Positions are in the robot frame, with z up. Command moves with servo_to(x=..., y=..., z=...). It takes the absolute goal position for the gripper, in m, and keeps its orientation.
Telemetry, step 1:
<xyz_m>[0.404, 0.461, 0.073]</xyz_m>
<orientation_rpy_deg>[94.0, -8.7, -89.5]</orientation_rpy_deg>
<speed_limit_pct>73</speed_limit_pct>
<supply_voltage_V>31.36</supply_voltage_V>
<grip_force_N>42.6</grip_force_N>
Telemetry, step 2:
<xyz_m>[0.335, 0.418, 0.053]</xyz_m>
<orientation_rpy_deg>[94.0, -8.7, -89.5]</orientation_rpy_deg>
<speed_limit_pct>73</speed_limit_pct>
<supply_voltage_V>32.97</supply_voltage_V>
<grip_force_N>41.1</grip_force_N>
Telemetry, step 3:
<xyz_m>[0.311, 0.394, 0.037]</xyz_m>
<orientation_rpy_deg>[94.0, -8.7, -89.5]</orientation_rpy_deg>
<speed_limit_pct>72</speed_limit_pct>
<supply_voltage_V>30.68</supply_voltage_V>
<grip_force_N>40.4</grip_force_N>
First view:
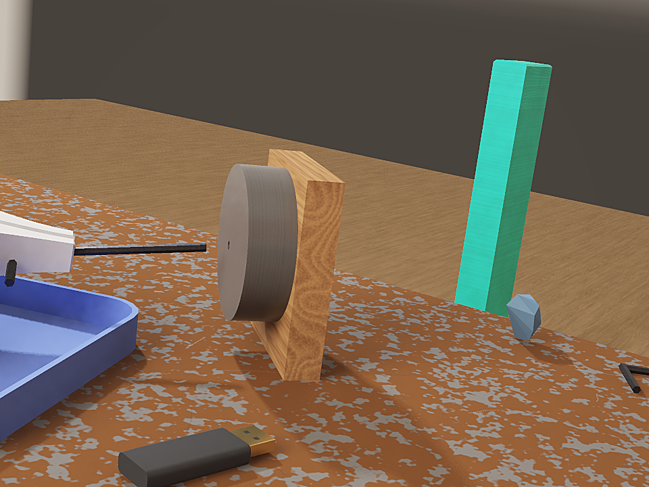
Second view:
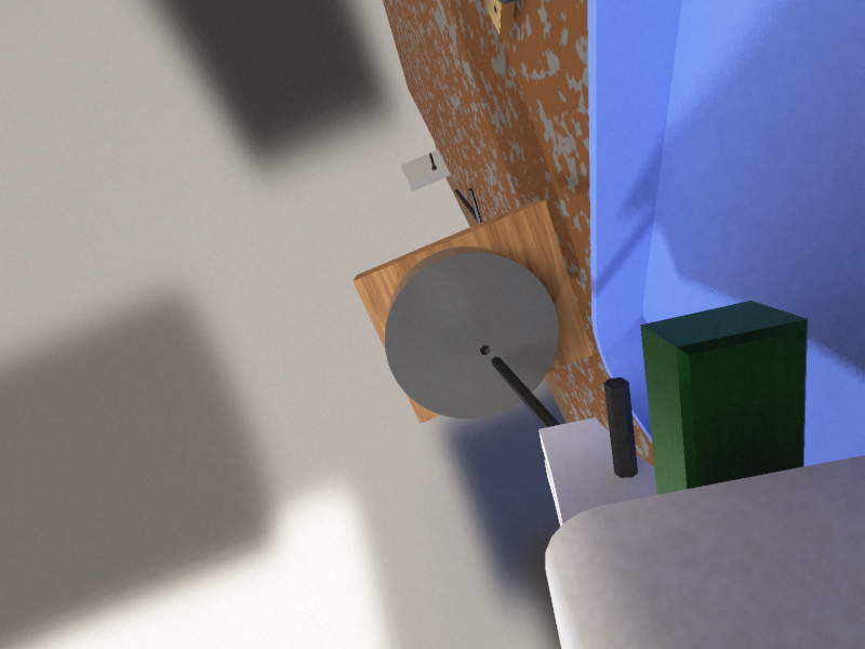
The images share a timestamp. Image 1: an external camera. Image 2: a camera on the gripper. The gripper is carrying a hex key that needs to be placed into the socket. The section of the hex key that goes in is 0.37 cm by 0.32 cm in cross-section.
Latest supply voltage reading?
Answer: 30.68 V
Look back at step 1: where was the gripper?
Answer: [0.404, 0.461, 0.073]
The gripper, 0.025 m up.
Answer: servo_to(x=0.311, y=0.394, z=0.062)
